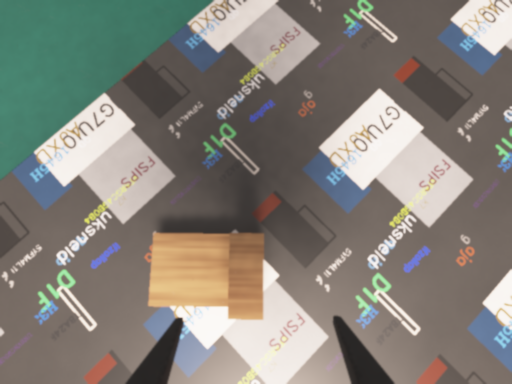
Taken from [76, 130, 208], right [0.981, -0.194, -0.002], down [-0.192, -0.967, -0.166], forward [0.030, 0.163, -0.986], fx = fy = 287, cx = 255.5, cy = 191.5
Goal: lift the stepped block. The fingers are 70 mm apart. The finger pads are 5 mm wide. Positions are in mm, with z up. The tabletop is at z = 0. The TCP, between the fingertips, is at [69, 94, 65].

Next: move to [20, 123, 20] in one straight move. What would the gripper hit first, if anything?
The stepped block

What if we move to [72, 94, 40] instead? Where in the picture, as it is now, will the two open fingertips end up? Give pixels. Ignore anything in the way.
[200, 306] and [326, 305]

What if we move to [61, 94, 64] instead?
[166, 323] and [315, 322]

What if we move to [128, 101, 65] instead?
[302, 279] and [448, 278]
